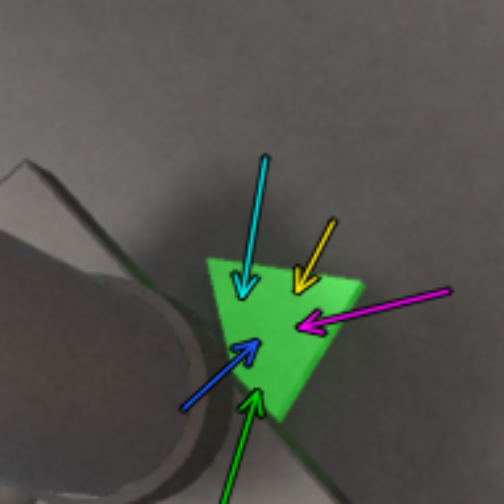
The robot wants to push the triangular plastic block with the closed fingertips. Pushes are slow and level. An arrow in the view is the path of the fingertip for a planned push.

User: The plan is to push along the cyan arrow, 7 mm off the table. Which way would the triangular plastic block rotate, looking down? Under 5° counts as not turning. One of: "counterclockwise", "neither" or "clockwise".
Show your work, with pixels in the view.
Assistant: The push goes from (265, 157) to (242, 296).
In the view, it goes mostly down.
The center of mass is at (276, 332).
The push's line passes left of the center of mass.
Pushing down, left of the center of mass, turns it counterclockwise.
Answer: counterclockwise
